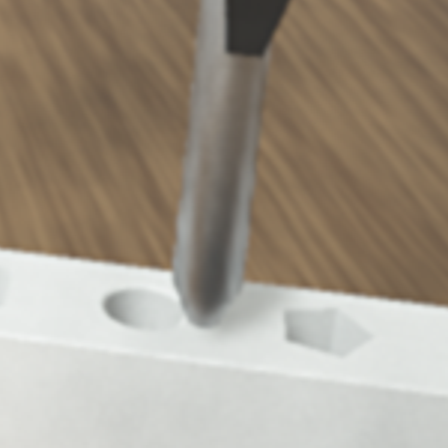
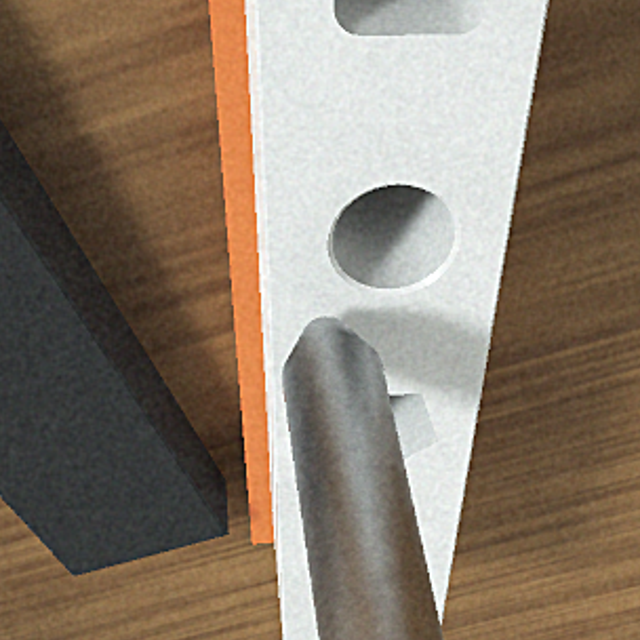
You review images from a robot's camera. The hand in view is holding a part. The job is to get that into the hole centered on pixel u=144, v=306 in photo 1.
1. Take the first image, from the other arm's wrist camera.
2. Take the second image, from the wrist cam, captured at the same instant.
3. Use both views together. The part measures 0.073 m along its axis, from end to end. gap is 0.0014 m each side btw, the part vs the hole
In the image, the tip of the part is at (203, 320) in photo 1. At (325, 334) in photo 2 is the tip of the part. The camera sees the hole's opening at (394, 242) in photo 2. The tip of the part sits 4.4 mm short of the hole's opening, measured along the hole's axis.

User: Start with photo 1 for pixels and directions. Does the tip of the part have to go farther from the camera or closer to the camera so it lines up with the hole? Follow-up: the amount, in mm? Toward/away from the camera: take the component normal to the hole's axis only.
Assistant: farther, 9 mm
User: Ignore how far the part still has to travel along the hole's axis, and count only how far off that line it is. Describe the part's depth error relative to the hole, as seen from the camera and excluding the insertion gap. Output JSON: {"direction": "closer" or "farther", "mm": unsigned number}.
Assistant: {"direction": "closer", "mm": 9}
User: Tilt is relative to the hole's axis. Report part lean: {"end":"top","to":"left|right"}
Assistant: {"end":"top","to":"left"}
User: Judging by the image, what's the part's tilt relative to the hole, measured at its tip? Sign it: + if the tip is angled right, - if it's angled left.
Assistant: 1.7°
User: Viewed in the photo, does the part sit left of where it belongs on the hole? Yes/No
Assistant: No
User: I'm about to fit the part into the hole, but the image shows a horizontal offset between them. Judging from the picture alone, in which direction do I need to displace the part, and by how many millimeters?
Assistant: Left, 12 mm.
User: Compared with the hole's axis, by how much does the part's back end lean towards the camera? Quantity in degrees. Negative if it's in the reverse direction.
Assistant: -1.5
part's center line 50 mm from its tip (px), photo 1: (229, 81)
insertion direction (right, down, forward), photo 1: [-0.10, 0.92, 0.37]
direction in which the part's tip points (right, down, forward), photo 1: [-0.07, 0.94, 0.34]
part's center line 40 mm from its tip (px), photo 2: (366, 562)
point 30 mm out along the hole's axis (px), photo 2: (427, 406)
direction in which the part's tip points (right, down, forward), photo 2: [-0.16, -0.80, 0.57]
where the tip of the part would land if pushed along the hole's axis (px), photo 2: (322, 312)
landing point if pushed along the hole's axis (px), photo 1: (200, 339)
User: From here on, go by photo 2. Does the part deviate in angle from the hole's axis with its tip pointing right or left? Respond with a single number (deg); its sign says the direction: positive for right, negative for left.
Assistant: -1.8
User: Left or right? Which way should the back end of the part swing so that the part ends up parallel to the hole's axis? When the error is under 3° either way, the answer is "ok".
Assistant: ok
